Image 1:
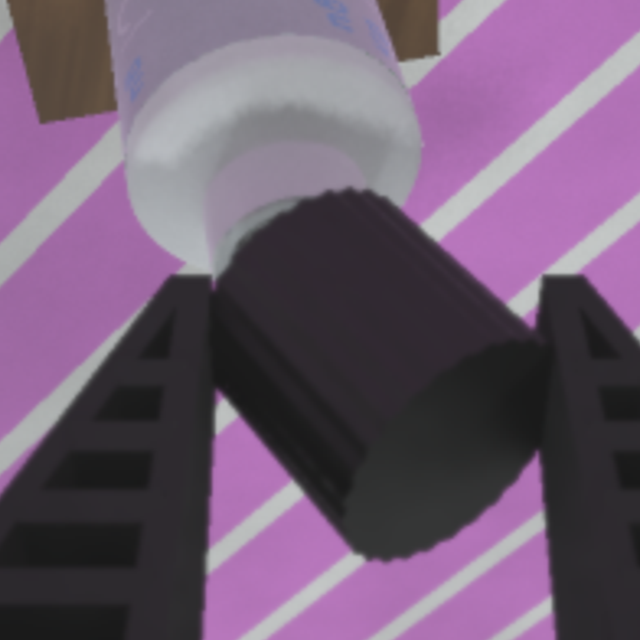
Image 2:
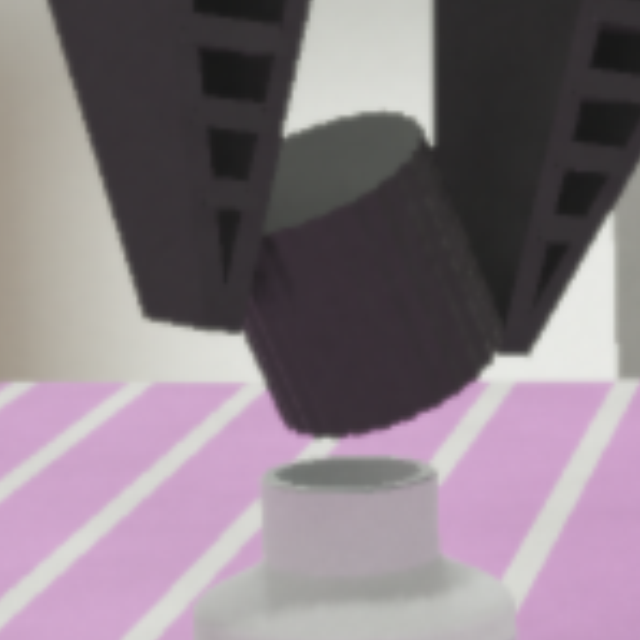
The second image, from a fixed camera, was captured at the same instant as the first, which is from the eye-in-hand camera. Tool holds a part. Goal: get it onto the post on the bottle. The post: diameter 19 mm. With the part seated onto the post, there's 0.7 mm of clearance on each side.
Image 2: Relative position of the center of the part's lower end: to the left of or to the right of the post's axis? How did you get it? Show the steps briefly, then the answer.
Leading end at [392, 372], post at [348, 472]
Gap along the axis ≈ 11.6 mm
Pushed straight on, it lands at [396, 481]
Its miss has a component of 47.5 px to the right
Scale that way ≈ 9.43 px/mm
Offset = 47.5 / 9.43 = 5.0 mm
=> right

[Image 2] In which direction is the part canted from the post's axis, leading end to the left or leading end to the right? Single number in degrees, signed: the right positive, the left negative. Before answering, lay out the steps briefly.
Leading end at [392, 372]
20 mm back along its center line: [321, 208]
If it were straight, that would be at [385, 181]
The difference has a component of 64.3 px to the left
At about 9.76 px/mm, that's 64.3 / 9.76 = 6.6 mm
Its rear end leans asin(6.6 / 20) = 19° that way, so its leading end points to the right
=> 19

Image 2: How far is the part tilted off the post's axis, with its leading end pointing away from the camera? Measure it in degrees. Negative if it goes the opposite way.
16

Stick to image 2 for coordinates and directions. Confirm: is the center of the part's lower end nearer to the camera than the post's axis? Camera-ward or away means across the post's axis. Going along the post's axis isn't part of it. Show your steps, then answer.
Image 2: leading end at [392, 372], post at [348, 472]
Image 1: leading end at [305, 293], post at [298, 261]
Let g be the gap along the axis, d the offset away from image 2's camera, and s the offset to the right in image 2
s ≈ 5.0 mm
In image 2 it looks 10.2 mm out along the axis: 0.98 g + 0.21 d = 10.2
In image 1 it looks -0.1 mm across the axis (right is positive): -0.65 d - 0.76 s = -0.1
Solving: g = 11.6 mm, d = -5.7 mm
=> yes
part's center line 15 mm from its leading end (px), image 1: [396, 388]
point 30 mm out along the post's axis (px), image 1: [351, 491]
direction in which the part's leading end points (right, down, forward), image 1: [-0.58, -0.50, 0.65]
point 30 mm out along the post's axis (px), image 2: [337, 192]
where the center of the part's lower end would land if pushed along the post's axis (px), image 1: [286, 212]
